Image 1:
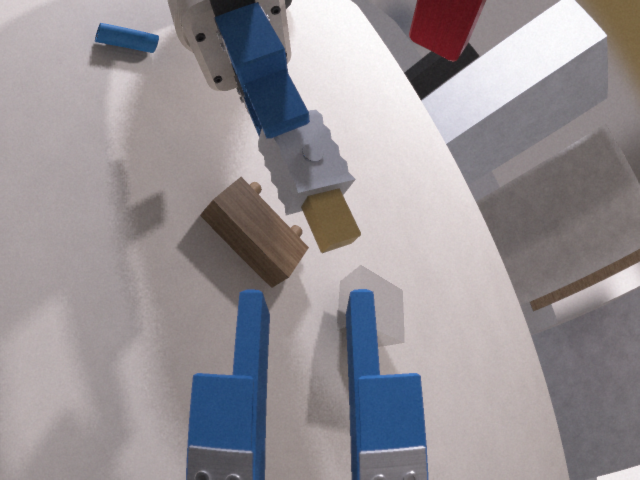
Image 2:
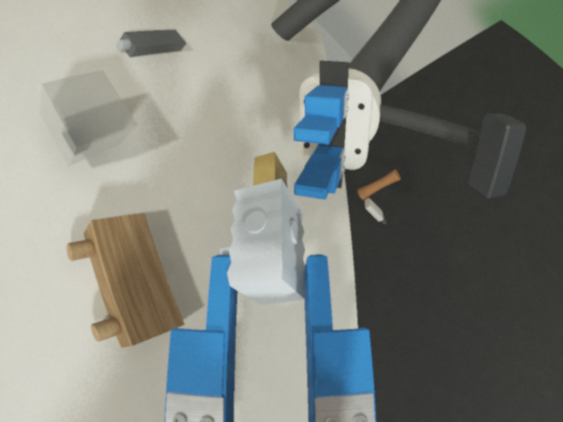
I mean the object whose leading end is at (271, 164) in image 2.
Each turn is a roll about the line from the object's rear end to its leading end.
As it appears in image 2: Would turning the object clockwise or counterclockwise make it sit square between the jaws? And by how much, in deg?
22° clockwise
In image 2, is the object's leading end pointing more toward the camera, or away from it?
Away
